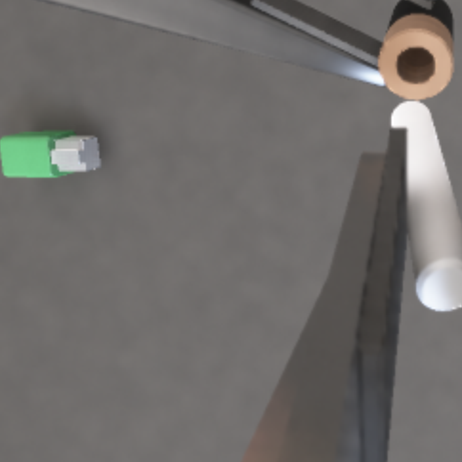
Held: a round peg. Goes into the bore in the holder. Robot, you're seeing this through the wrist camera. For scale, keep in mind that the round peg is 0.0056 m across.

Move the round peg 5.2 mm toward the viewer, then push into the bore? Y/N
No. Tilt the round peg's tail end 8° to the left, pivoting on its tip. Then make that move, and guide it straight in.
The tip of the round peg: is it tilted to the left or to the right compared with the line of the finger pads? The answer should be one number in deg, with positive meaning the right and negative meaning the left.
-8
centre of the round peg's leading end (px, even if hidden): [410, 117]
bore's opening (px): [415, 65]
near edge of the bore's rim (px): [418, 47]
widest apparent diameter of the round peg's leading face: 32 px
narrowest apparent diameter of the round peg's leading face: 29 px
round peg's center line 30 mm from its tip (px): [437, 242]
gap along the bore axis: 7.2 mm
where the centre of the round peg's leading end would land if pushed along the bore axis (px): [413, 98]
